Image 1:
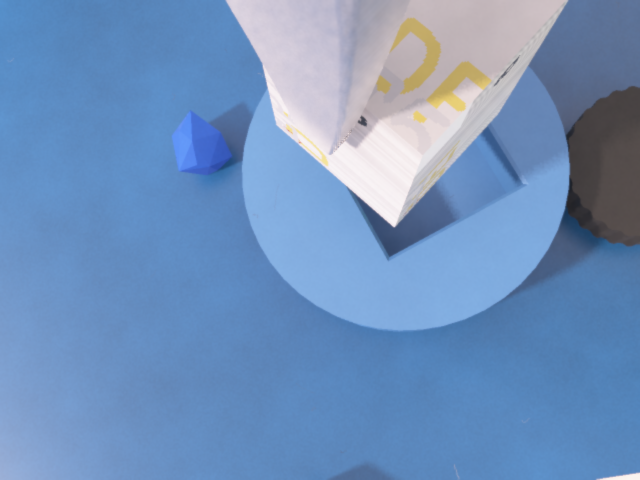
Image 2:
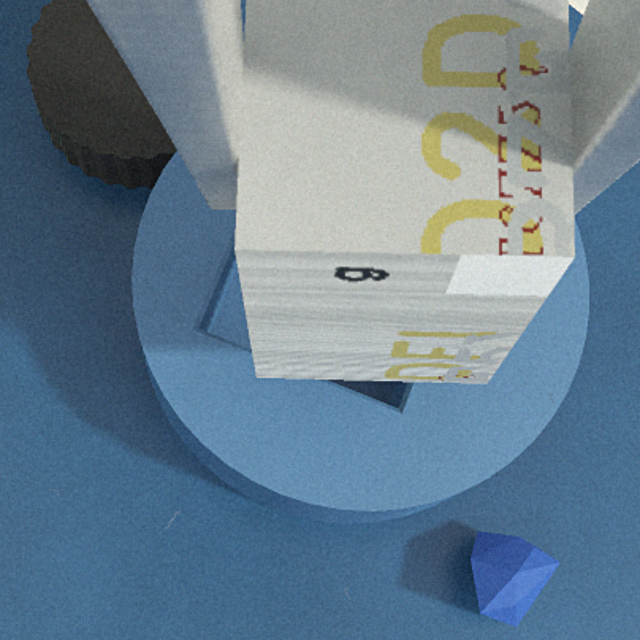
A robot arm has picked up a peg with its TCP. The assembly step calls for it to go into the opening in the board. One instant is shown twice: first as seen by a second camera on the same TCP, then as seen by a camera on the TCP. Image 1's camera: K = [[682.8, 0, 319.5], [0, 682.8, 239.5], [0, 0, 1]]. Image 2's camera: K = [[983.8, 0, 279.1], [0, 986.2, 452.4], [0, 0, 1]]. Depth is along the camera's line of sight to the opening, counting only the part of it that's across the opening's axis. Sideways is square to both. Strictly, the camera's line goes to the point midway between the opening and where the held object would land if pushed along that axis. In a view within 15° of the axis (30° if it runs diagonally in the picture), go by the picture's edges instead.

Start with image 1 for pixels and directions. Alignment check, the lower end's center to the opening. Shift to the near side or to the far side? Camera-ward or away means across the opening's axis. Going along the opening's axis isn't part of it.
near side
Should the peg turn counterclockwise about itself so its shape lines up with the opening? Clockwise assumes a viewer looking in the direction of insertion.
no
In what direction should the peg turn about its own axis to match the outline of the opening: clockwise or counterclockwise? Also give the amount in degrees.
19° clockwise
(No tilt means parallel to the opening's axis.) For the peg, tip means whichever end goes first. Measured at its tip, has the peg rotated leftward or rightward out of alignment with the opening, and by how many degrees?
Leftward, 5°
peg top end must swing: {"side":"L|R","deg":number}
{"side":"L","deg":5}
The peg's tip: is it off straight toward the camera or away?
Toward, by 3°.
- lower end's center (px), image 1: [387, 119]
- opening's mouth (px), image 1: [418, 155]
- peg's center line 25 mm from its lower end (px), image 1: [395, 79]
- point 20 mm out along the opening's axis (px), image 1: [421, 136]
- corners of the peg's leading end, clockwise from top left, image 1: [380, 18], [498, 113], [394, 227], [276, 124]
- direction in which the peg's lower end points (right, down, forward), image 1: [0.02, 0.20, 0.98]
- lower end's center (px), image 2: [373, 271]
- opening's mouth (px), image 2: [337, 271]
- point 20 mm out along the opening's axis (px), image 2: [350, 235]
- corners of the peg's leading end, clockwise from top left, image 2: [264, 165], [485, 169], [487, 383], [256, 377]
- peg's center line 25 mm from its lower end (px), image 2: [384, 213]
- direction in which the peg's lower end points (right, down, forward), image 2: [0.02, 0.20, 0.98]
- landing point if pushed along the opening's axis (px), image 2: [353, 313]
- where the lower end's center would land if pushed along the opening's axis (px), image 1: [388, 146]
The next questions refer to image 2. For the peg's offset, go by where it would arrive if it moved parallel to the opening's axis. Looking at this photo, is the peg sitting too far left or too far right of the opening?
It's sitting too far right.
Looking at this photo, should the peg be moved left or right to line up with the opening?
It should be moved left.
